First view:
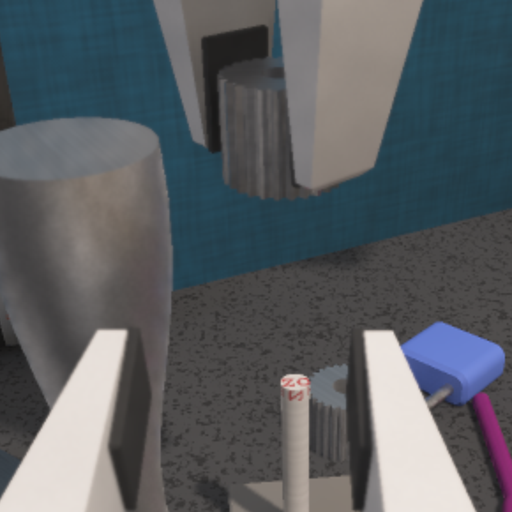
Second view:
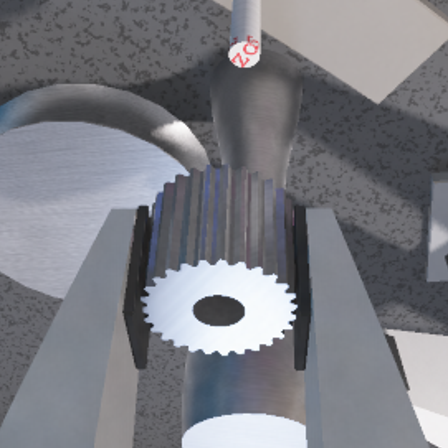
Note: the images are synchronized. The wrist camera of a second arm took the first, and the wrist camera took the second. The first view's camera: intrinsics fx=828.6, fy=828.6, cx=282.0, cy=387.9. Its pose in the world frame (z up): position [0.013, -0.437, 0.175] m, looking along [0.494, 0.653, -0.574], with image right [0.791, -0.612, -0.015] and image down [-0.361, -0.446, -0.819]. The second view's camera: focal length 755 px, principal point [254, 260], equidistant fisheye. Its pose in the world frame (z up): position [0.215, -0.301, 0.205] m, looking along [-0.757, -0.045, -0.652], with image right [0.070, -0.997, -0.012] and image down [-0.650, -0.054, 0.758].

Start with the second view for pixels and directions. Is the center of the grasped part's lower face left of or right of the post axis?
left
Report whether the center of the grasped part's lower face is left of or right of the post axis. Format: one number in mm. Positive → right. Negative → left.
-3
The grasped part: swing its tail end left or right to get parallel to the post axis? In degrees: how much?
left, 1 degree
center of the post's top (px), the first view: [295, 382]
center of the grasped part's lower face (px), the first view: [283, 176]
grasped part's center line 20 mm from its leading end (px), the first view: [282, 79]
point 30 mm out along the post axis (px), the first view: [294, 273]
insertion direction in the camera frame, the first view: [0.01, 0.82, 0.57]
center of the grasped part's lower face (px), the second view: [222, 216]
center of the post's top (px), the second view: [244, 55]
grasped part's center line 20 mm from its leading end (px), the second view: [219, 304]
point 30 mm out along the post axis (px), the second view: [241, 137]
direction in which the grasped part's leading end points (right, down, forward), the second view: [0.00, -0.76, 0.65]
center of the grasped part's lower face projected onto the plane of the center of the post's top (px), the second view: [232, 56]
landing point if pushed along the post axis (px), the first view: [286, 377]
